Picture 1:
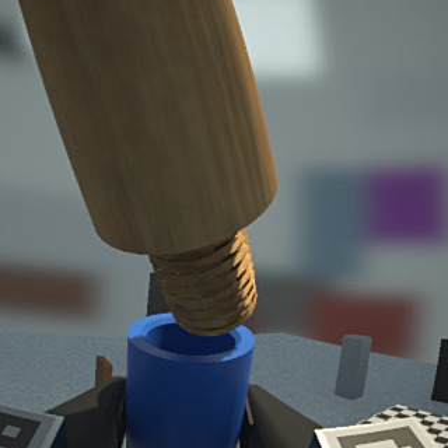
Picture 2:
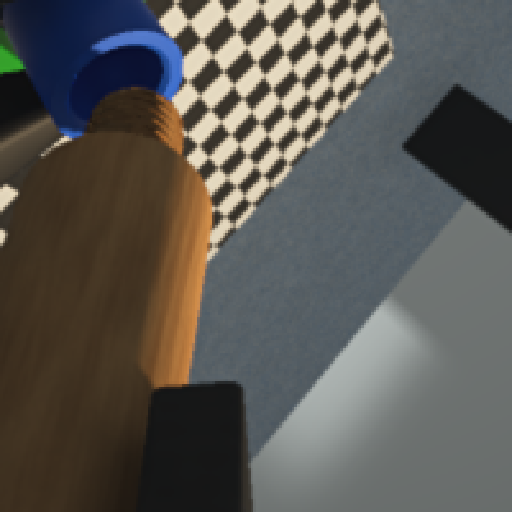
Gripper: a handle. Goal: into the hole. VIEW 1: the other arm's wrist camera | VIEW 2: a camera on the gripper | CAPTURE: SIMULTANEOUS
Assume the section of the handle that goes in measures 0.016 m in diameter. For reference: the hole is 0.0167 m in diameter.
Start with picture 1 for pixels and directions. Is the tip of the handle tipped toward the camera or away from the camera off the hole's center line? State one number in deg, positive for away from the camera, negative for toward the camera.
32
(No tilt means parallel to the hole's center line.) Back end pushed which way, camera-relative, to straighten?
Away from the camera.
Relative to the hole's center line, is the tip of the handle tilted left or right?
Right
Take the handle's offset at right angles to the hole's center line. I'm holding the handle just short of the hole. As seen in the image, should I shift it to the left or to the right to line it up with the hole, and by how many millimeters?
To the left, 3.7 mm
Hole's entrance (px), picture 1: [191, 333]
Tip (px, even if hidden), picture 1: [214, 303]
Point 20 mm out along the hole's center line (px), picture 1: [199, 225]
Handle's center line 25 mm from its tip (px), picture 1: [180, 183]
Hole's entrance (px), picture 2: [120, 88]
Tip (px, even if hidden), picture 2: [136, 127]
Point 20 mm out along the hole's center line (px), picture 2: [173, 171]
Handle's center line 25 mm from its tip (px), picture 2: [114, 221]
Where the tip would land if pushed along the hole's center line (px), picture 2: [121, 104]
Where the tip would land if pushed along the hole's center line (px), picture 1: [211, 334]
